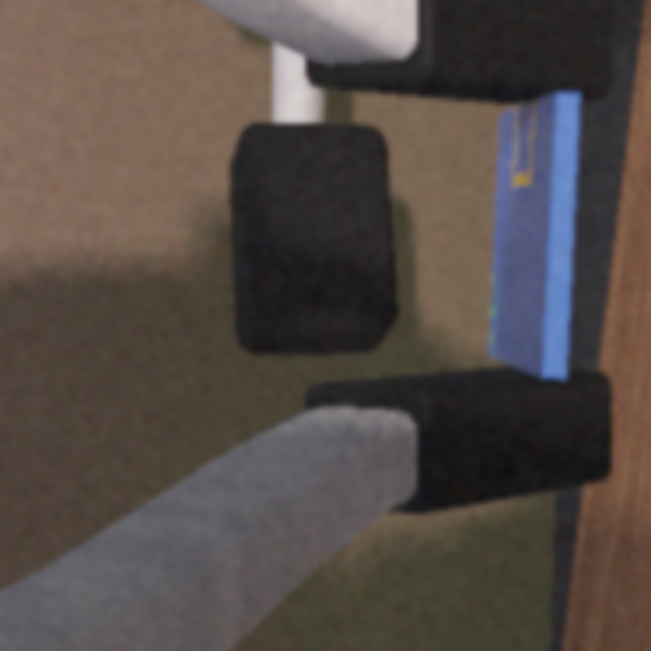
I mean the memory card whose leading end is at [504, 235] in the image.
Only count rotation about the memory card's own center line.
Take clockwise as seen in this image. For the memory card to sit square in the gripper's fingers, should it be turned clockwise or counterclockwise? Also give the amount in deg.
Counterclockwise, 3°
